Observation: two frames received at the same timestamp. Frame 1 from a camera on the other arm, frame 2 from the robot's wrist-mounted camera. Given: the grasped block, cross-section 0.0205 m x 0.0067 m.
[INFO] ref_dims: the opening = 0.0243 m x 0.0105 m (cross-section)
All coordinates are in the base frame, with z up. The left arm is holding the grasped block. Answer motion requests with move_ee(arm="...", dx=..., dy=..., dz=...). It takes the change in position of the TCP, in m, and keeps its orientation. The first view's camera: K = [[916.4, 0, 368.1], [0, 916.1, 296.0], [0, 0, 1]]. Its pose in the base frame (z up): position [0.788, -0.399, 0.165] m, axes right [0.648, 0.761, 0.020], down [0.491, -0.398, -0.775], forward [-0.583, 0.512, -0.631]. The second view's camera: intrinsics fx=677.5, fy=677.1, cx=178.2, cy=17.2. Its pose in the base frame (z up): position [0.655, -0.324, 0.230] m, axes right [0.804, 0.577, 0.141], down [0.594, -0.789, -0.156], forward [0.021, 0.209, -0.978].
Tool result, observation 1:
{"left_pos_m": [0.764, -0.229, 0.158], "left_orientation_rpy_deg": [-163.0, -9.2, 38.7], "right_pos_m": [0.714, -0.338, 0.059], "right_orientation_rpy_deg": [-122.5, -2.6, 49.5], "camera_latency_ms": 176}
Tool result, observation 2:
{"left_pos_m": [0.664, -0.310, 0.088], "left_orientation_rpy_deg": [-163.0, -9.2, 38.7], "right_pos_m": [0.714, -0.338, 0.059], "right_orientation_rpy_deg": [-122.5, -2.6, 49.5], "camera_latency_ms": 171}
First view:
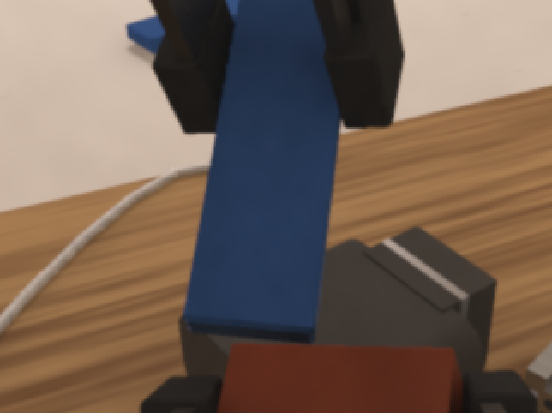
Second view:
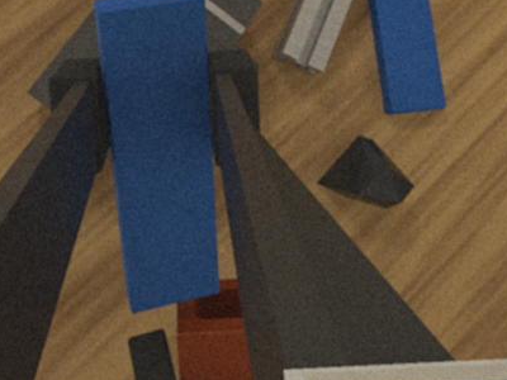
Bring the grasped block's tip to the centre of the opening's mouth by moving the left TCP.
move_ee(arm="left", dx=0.016, dy=0.008, dz=-0.002)
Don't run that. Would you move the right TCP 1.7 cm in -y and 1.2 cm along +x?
move_ee(arm="right", dx=0.012, dy=-0.017, dz=0.000)
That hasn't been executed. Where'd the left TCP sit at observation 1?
[0.764, -0.229, 0.158]
